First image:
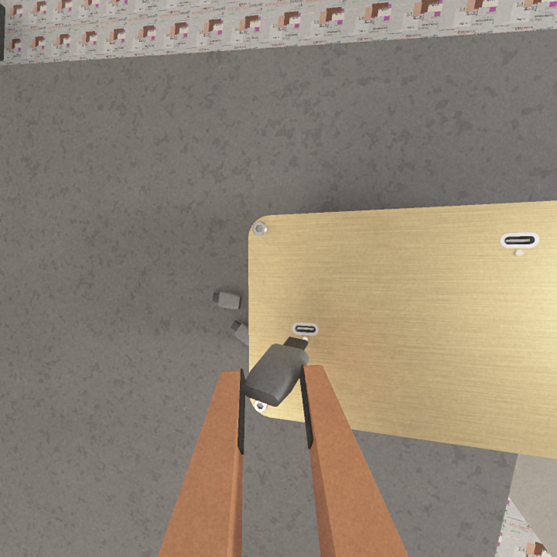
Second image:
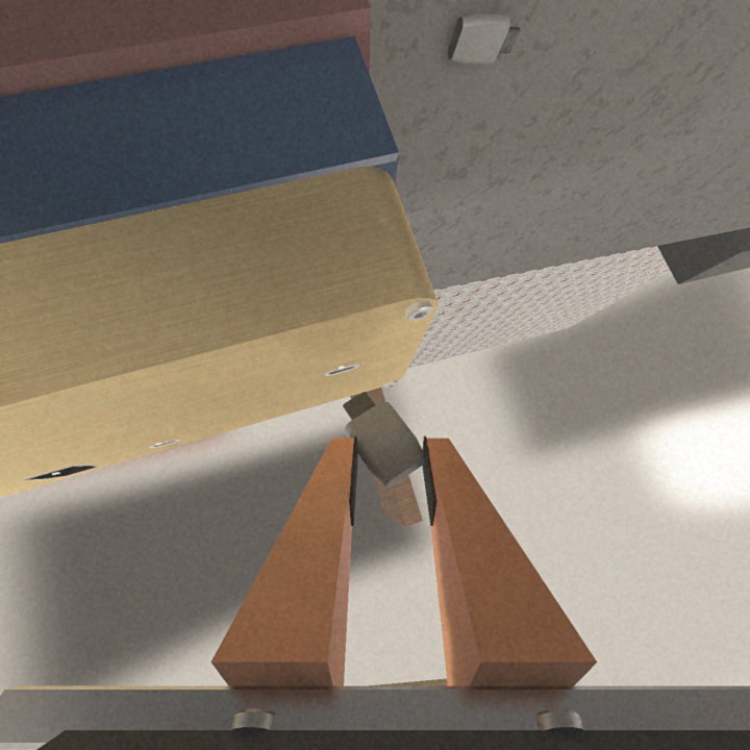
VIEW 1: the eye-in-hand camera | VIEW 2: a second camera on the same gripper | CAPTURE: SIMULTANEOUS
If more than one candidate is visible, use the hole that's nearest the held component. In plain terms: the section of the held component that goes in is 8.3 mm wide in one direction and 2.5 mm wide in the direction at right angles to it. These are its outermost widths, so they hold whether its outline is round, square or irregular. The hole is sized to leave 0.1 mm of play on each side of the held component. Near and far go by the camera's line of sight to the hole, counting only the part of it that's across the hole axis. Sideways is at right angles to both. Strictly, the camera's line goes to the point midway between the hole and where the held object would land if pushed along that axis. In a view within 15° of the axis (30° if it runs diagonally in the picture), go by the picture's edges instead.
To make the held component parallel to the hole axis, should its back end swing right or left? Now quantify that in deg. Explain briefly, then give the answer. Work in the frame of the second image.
Leading end at x=354, y=399
20 mm back along its center line: x=391, y=452
If it were straight, that would be at x=374, y=466
The difference has a component of 20.2 px right
At about 3.66 px/mm, that's 20.2 / 3.66 = 5.5 mm
Its back end leans asin(5.5 / 20) = 16° that way, so its leading end points left
Answer: Left, 16°
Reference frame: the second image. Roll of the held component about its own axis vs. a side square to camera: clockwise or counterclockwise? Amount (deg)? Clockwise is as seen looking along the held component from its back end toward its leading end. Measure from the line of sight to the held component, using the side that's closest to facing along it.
Clockwise, 8°
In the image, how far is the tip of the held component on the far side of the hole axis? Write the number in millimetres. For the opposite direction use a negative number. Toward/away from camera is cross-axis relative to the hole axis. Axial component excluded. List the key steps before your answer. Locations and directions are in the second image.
The second image: leading end at x=354, y=399, hole at x=342, y=370
The first image: leading end at x=298, y=340, hole at x=305, y=329
Let g be the gap along the axis, d the offset away from the second image's camera, and s the offset to the right in the second image
s ≈ 1.1 mm
In the second image it looks 9.2 mm out along the axis: 0.97 g + 0.26 d = 9.2
In the first image it looks 4.9 mm out along the axis: 0.28 g - 0.82 d + 0.5 s = 4.9
Solving: g = 10.0 mm, d = -1.9 mm
Answer: -1.9
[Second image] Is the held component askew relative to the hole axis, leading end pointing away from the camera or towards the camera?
Away
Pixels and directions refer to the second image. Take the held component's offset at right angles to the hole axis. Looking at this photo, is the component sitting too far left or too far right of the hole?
It's sitting too far right.
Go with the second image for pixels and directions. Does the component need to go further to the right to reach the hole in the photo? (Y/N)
N
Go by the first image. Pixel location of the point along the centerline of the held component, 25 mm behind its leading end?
x=262, y=391
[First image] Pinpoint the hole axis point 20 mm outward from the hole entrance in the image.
x=296, y=343
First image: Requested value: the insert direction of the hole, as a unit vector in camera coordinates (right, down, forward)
[0.24, -0.05, 0.97]
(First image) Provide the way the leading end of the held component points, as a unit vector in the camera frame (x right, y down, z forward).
[0.47, -0.42, 0.78]
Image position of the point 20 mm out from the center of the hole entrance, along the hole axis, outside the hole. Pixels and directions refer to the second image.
x=360, y=433
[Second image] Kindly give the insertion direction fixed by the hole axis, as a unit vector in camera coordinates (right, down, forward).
[-0.29, -0.93, 0.21]
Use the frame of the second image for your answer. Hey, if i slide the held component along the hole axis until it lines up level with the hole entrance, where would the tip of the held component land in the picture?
x=345, y=367
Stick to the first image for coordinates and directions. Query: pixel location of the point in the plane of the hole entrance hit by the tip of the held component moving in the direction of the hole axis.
x=302, y=333
